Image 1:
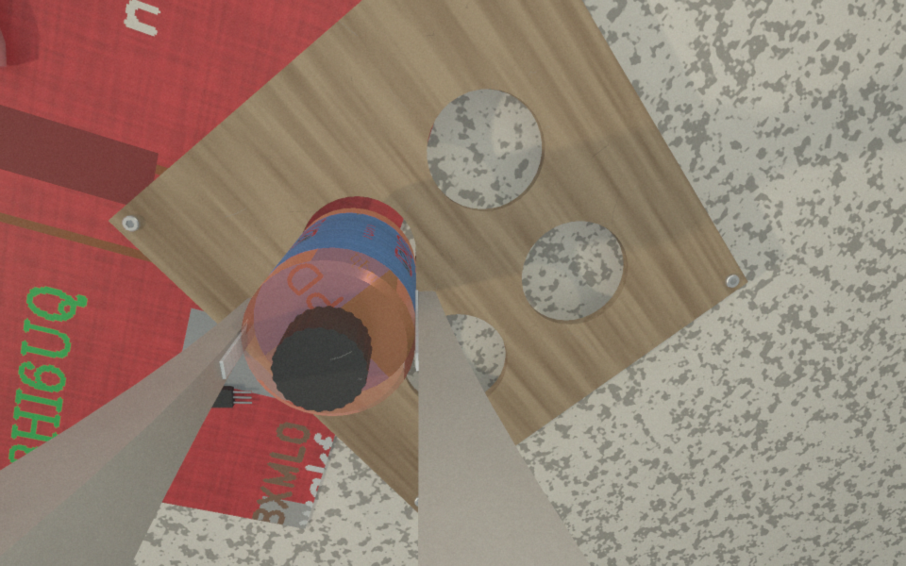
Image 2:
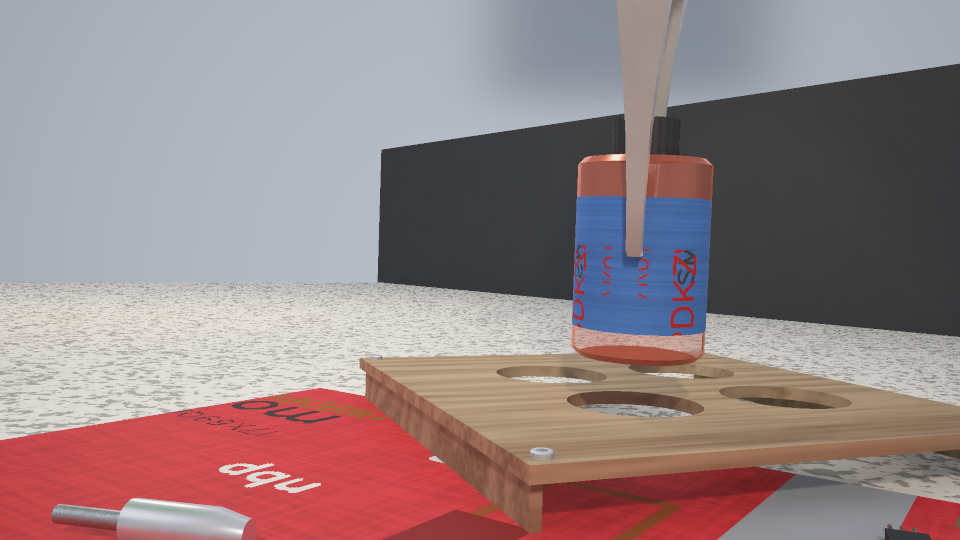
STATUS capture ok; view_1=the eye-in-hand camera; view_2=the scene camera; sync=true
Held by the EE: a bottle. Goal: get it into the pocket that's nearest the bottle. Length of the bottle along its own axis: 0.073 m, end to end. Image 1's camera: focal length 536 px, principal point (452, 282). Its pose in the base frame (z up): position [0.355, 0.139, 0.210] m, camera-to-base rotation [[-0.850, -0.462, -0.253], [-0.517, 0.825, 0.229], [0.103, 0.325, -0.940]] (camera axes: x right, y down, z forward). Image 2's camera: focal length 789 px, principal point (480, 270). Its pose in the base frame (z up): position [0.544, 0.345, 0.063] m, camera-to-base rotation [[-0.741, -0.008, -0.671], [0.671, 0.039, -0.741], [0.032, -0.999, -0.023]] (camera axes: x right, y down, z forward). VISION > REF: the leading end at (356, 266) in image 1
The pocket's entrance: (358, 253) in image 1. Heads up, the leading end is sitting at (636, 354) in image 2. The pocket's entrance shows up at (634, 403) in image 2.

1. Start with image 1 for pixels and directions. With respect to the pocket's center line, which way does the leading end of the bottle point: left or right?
right
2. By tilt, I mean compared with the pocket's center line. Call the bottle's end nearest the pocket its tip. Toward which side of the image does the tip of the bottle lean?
Right
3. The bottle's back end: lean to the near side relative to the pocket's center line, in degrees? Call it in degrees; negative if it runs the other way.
-1
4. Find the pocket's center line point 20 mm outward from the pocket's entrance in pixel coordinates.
(355, 269)
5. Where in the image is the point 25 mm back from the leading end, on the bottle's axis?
(347, 291)
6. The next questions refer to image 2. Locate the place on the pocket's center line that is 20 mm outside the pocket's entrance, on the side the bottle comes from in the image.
(636, 340)
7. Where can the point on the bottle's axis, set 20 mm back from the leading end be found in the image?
(639, 291)
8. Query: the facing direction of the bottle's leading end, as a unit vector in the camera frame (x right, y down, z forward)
[-0.03, 1.00, 0.06]
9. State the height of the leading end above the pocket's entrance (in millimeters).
15.3
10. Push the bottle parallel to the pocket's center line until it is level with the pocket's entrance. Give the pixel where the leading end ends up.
(634, 403)
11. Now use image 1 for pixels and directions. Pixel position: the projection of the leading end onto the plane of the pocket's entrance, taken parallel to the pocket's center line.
(358, 253)
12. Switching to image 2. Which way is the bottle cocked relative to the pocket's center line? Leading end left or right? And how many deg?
0°
